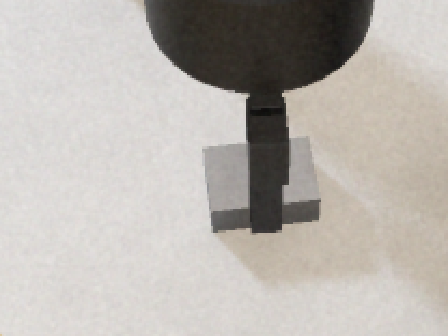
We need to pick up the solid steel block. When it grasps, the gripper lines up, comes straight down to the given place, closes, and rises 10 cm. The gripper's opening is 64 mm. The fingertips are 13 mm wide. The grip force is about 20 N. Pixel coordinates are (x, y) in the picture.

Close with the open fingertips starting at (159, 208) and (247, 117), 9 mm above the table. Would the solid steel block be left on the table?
Yes
